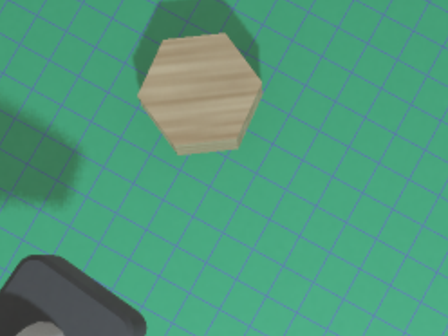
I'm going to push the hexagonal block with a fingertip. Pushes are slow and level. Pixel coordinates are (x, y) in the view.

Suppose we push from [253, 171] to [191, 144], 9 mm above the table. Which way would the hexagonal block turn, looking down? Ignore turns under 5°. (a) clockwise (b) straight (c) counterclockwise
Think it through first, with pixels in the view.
In the view, it goes mostly left.
The center of mass is at [201, 95].
The push's line passes below the center of mass.
Pushing left, below the center of mass, turns it clockwise.
Answer: a
